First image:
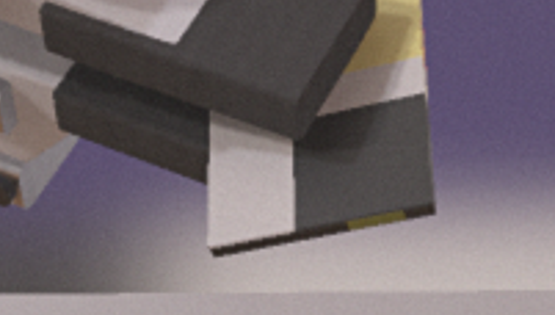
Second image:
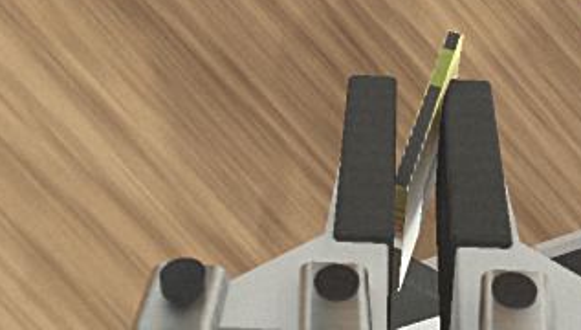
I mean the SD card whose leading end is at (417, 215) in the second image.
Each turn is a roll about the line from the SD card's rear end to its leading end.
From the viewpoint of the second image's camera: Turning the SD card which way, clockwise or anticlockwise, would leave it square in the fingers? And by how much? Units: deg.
17° anticlockwise
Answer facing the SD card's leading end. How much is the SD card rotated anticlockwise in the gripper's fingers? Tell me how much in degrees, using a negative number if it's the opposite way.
17
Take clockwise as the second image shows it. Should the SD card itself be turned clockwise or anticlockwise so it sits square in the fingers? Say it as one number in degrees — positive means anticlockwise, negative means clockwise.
17
